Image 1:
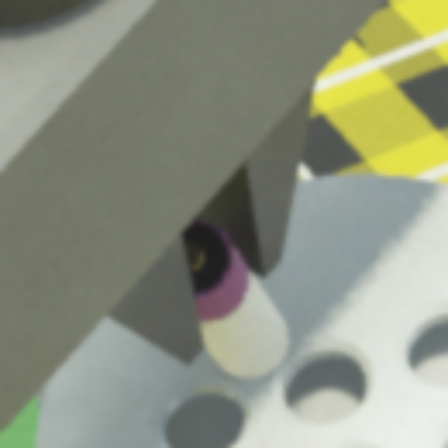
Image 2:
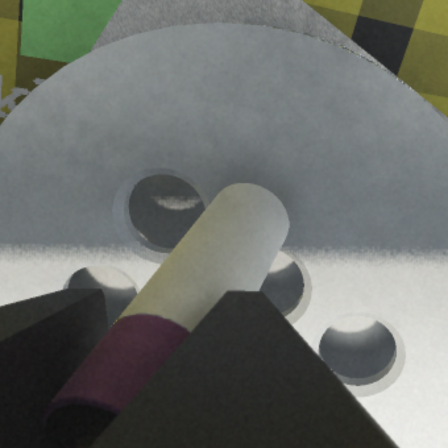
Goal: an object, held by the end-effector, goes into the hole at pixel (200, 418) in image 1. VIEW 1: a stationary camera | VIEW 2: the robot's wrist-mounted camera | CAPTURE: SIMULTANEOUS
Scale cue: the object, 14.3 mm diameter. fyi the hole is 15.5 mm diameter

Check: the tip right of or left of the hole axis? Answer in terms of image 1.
Right
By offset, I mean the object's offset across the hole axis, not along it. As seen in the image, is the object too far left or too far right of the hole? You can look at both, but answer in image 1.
Too far right
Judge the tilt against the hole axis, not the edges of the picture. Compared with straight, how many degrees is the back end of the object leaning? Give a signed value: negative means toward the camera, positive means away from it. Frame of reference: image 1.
-16°
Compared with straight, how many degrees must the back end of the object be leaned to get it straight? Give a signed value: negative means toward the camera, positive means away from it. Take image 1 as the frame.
+16°
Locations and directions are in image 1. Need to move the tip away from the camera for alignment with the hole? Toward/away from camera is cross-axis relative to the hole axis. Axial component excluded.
No
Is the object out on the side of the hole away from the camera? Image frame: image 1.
Yes
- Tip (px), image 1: (249, 341)
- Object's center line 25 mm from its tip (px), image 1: (221, 301)
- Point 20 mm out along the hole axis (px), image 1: (171, 361)
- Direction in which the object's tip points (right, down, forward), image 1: [0.41, 0.39, 0.83]
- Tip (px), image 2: (250, 218)
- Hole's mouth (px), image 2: (162, 217)
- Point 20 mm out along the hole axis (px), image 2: (124, 257)
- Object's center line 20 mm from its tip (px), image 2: (208, 283)
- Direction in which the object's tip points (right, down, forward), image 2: [0.22, -0.46, 0.86]
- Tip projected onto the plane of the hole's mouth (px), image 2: (253, 213)
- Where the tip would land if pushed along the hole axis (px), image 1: (253, 349)
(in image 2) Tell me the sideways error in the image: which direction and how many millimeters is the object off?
Right, 16.7 mm
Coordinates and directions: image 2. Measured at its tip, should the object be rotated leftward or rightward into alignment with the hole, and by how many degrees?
Leftward, 11°
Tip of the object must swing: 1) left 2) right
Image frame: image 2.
1
